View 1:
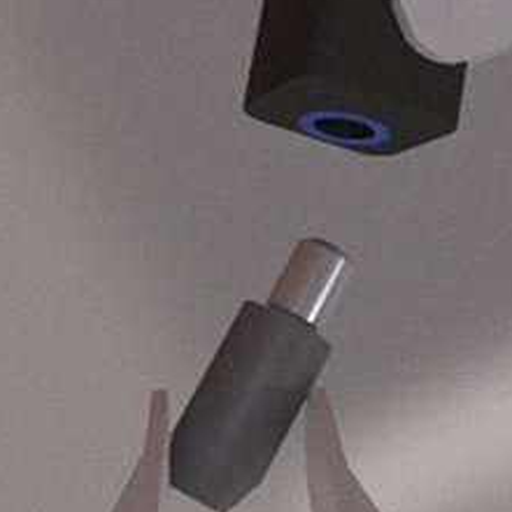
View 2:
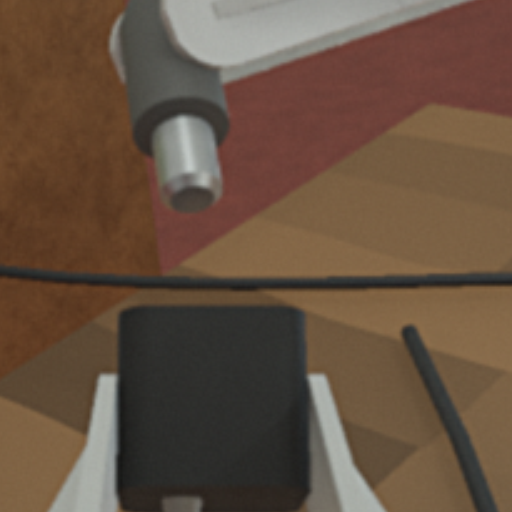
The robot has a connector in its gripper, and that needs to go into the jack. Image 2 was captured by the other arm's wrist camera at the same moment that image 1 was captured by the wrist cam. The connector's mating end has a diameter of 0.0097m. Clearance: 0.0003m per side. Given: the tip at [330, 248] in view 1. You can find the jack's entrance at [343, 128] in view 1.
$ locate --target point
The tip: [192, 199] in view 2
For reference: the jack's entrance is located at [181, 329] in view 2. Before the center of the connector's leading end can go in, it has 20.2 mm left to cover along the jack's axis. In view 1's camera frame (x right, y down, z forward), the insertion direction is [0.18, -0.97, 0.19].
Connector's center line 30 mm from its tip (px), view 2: [169, 58]

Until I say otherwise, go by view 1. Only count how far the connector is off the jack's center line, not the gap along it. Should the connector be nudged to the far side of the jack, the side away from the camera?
Yes

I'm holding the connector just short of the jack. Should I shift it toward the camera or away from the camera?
I should shift it away from the camera.
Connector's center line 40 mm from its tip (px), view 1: [207, 474]
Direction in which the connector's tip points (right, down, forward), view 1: [0.48, -0.86, 0.17]
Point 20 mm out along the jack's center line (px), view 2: [181, 201]
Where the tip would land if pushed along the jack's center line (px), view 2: [193, 328]

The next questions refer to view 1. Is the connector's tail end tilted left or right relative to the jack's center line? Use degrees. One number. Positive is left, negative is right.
18

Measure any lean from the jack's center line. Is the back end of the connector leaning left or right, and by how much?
Left, 18°
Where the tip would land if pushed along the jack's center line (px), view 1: [350, 127]

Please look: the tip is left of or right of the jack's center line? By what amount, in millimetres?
Right, 1.1 mm
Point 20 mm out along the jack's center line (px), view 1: [323, 247]

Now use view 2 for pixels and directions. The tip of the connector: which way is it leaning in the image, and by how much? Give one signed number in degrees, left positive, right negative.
-7°

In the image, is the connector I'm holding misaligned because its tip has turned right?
Yes
